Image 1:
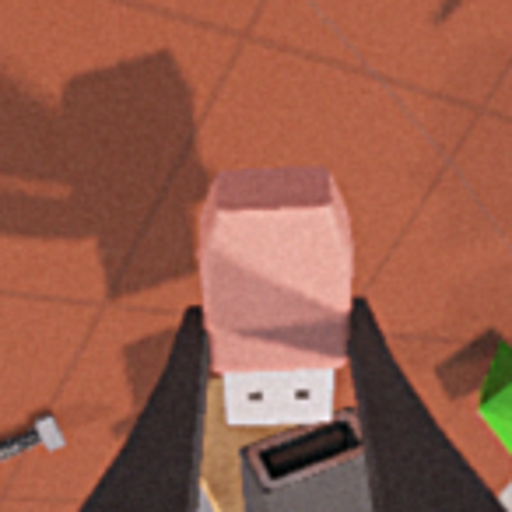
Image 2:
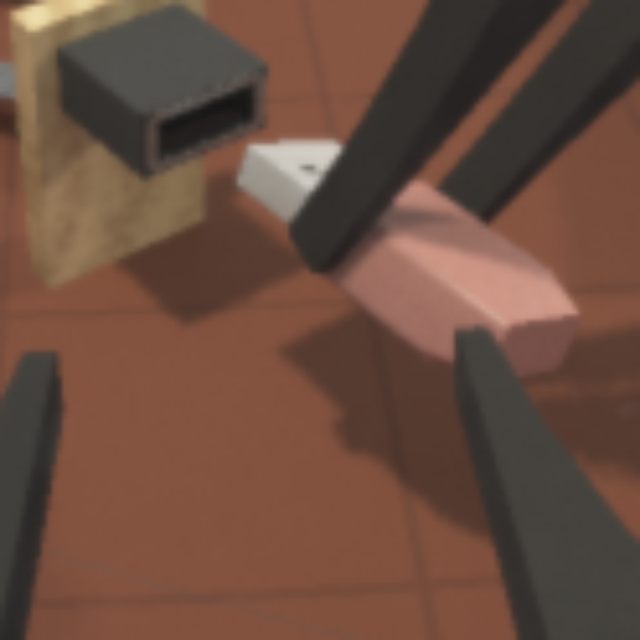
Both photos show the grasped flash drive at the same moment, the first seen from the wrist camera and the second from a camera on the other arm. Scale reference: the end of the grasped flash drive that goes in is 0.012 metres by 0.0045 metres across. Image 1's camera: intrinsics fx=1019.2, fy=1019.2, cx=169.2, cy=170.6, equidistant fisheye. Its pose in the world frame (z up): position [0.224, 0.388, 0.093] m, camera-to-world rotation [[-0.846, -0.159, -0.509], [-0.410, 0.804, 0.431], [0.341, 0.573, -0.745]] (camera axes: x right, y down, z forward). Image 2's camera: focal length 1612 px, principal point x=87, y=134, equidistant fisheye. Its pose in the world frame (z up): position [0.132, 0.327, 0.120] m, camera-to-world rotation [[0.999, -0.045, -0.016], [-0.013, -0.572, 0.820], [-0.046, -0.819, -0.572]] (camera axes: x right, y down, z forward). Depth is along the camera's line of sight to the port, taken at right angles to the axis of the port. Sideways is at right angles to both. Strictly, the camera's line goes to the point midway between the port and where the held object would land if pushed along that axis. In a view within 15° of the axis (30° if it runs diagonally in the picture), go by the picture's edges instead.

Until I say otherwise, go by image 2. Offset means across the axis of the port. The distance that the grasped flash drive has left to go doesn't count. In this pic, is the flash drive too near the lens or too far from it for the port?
Too far
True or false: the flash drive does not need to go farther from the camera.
True
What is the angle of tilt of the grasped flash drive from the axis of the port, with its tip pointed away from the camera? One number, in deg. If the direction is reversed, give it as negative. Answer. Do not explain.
1
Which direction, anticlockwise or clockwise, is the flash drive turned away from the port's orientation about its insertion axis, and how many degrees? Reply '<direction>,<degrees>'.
clockwise,22
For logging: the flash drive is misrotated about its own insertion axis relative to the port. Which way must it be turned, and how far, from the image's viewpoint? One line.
counterclockwise 22 degrees
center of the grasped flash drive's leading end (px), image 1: x=278, y=408
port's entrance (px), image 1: x=309, y=449
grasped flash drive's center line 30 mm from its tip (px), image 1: x=274, y=225
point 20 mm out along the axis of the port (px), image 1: x=309, y=345
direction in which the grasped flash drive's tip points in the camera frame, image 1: [0.09, 0.75, 0.65]
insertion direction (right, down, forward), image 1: [0.10, 0.77, 0.64]
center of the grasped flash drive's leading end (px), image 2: x=285, y=162
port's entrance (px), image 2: x=207, y=121
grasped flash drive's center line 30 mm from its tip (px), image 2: x=496, y=318
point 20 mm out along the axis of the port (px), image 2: x=333, y=220
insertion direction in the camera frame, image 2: [-0.54, -0.46, 0.70]
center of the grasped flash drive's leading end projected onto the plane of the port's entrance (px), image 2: x=233, y=122
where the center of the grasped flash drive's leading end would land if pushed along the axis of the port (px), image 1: x=280, y=450
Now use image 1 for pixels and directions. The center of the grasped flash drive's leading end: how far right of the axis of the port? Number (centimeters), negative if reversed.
-0.4
